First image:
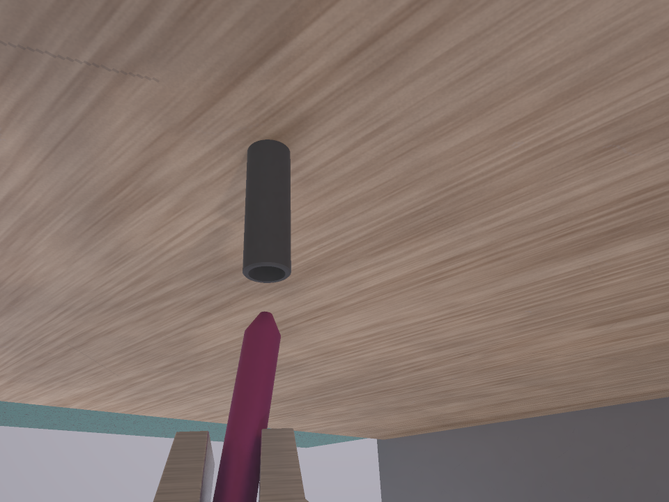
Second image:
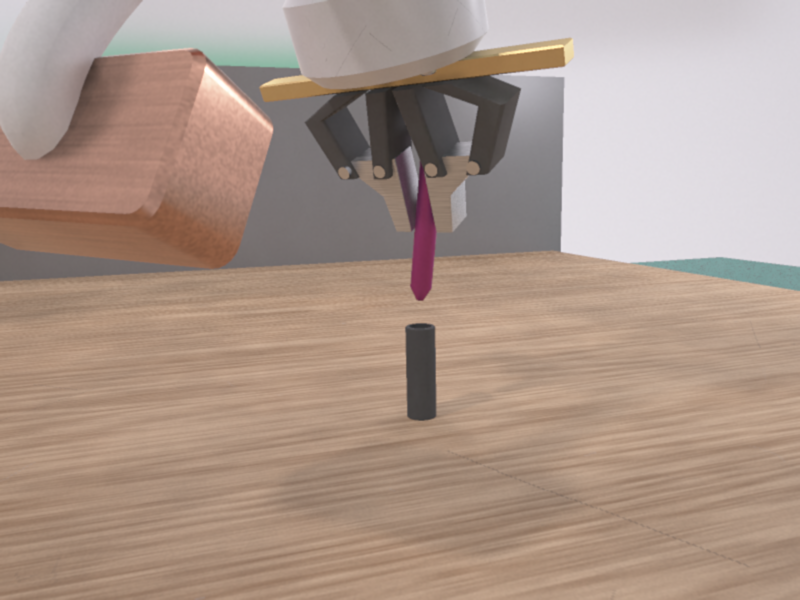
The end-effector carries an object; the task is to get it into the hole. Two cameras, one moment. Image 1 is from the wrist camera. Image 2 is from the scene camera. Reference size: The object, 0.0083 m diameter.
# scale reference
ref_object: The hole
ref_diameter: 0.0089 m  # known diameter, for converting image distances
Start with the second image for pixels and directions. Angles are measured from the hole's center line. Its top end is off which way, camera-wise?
Toward the camera.

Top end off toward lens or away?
toward

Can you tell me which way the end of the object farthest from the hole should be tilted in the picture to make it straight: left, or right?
Left

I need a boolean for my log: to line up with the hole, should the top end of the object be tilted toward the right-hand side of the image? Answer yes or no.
no
